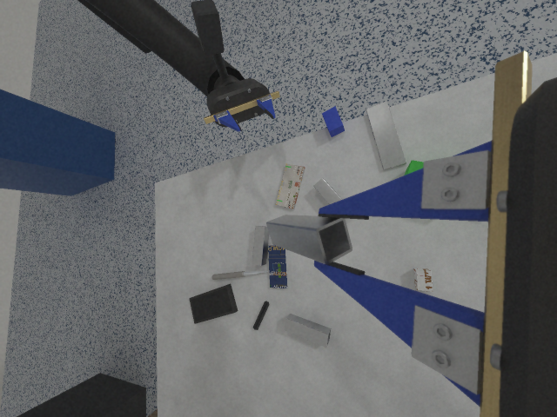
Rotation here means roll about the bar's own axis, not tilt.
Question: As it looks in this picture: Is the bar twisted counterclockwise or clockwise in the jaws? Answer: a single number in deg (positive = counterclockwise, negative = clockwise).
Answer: 25
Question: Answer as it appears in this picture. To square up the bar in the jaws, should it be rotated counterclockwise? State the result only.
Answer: No
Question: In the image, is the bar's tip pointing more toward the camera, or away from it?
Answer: Away
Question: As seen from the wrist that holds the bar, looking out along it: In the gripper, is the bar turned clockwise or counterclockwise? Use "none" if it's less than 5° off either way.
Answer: Counterclockwise
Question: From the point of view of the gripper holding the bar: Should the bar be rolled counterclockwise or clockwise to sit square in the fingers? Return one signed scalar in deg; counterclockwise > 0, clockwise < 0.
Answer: -25
